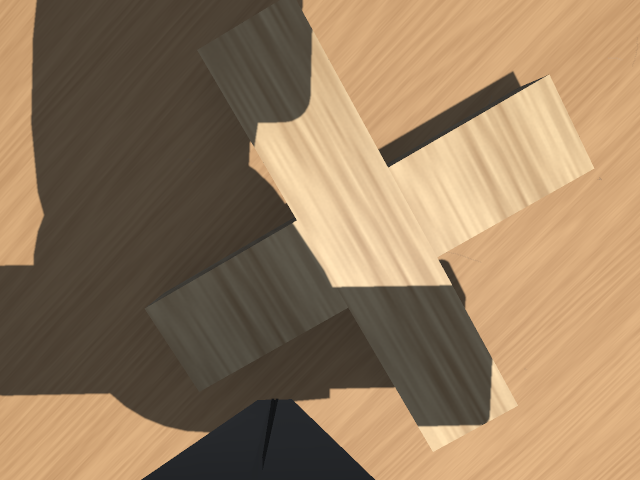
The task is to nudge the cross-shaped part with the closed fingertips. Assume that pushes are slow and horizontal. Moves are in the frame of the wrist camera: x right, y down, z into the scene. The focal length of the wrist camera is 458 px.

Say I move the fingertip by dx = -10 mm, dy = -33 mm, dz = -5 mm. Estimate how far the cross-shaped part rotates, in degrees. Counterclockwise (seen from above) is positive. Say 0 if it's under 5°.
-17
